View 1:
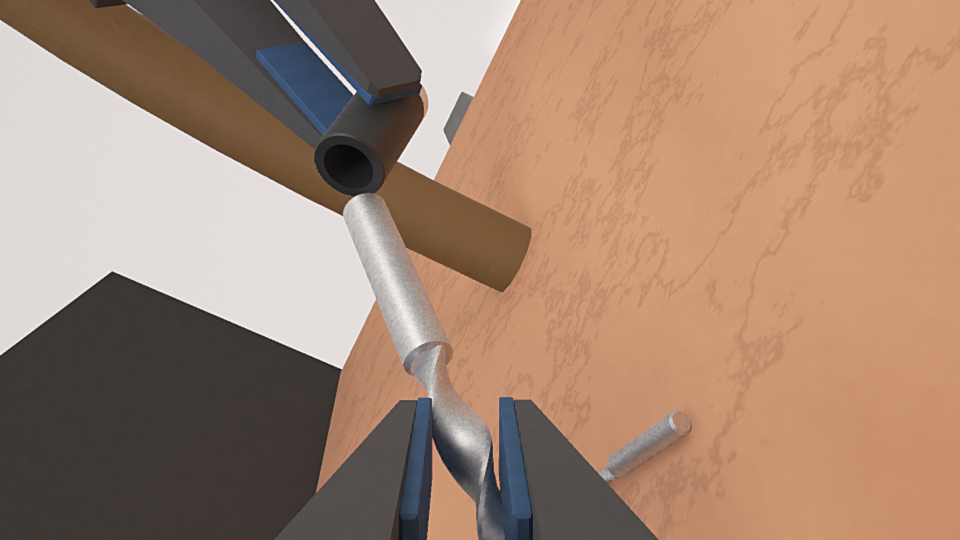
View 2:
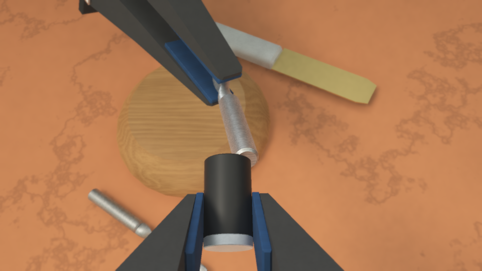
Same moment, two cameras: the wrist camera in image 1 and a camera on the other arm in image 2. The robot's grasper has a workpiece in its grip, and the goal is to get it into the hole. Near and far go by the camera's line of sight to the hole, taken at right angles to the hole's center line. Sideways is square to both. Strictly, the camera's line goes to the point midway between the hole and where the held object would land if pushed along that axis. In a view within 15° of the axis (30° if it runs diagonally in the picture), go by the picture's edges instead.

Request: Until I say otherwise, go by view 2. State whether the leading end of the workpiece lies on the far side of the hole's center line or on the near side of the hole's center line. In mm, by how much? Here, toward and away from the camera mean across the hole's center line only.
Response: far side, 6 mm
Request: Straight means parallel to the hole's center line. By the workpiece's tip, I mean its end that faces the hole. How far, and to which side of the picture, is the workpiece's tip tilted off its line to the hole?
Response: 8° to the right
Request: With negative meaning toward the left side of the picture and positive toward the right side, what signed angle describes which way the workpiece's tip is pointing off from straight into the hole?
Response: +8°
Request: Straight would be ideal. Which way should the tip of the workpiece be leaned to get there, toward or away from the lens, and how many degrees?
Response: Away from the lens, 36°
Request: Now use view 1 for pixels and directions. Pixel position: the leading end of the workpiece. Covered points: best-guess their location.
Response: (363, 208)
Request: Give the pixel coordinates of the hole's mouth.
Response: (348, 166)
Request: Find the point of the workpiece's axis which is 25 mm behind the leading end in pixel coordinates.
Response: (399, 290)
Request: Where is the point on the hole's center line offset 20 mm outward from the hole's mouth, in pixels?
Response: (307, 226)
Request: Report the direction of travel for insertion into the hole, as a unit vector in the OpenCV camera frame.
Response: [0.27, -0.63, 0.72]
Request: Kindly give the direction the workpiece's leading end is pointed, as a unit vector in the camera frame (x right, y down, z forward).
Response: [-0.35, -0.66, 0.67]
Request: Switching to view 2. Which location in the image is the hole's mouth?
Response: (227, 160)
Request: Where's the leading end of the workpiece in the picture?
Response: (246, 159)
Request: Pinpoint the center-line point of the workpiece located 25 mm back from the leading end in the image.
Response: (235, 123)
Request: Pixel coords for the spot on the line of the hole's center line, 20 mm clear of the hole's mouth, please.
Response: (227, 106)
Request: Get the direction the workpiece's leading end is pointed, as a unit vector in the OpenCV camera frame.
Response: [0.16, 0.52, -0.84]
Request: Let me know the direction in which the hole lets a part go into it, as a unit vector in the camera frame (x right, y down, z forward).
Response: [0.02, 0.92, -0.38]
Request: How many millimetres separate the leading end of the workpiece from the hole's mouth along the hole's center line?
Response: 2 mm
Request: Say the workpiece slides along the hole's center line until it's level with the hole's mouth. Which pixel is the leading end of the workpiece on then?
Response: (246, 166)
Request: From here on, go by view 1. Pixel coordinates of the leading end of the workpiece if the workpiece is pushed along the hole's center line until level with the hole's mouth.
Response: (367, 201)
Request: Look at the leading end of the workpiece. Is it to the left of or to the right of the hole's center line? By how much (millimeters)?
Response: right, 7 mm
